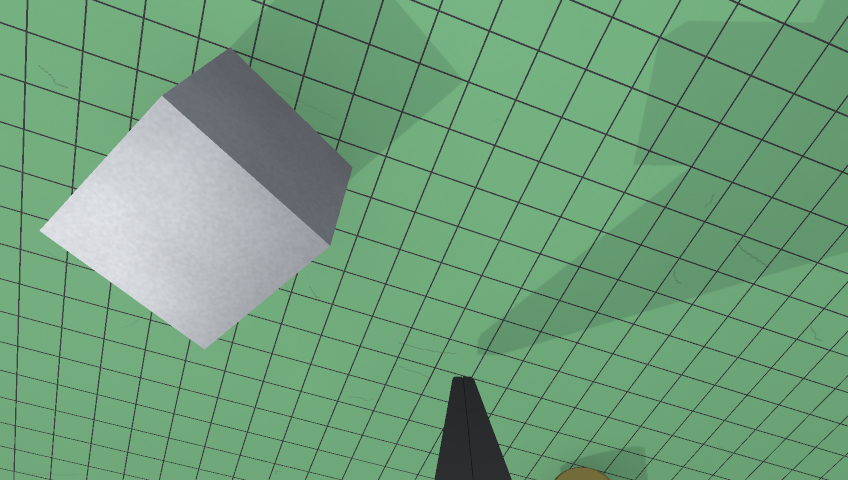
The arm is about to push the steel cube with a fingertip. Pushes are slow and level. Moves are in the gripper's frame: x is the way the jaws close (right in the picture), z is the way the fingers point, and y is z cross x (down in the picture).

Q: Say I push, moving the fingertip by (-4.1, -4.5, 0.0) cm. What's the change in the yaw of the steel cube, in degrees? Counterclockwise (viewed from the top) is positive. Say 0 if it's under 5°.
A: 0
